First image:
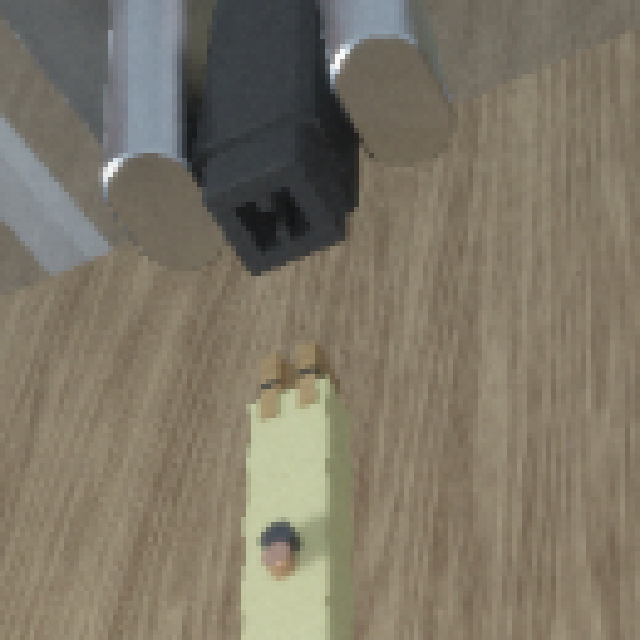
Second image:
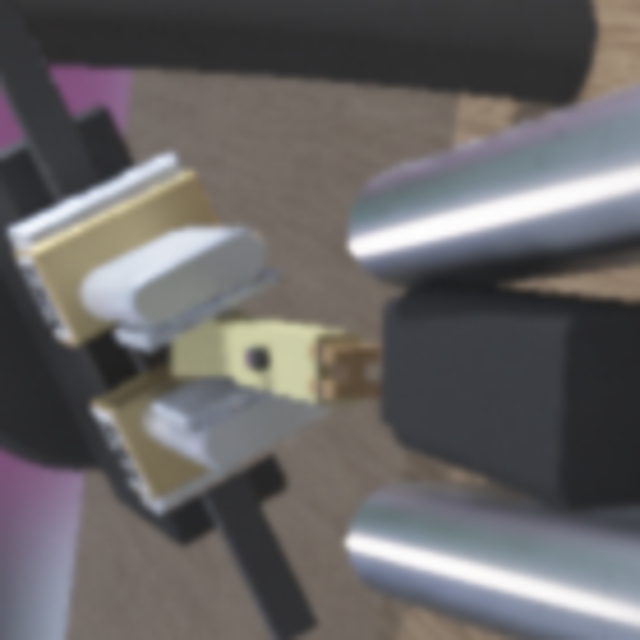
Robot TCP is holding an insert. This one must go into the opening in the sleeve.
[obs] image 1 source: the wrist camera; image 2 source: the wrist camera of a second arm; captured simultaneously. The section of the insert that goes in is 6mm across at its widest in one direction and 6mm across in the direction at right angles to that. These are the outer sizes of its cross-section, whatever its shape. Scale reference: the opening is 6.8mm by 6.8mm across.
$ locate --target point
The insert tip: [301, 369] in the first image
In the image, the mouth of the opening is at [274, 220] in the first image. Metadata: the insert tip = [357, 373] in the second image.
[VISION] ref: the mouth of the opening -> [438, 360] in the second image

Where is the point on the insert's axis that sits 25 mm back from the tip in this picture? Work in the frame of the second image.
[292, 359]
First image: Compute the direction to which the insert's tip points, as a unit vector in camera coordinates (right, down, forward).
[0.01, -0.72, 0.69]
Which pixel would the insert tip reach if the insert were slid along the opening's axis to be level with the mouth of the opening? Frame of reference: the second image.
[445, 399]
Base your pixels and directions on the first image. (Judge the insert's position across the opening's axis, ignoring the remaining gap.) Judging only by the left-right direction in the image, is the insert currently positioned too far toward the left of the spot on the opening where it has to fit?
No
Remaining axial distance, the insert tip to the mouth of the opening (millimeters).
26.3 mm
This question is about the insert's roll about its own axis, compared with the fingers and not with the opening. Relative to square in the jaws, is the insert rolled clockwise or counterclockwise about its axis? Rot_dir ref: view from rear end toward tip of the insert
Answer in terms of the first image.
counterclockwise
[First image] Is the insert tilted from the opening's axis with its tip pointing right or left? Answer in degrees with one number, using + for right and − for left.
-1
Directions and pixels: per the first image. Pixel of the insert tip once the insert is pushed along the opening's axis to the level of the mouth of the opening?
[308, 214]
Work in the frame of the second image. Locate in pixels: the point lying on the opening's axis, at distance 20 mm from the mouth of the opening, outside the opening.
[370, 344]
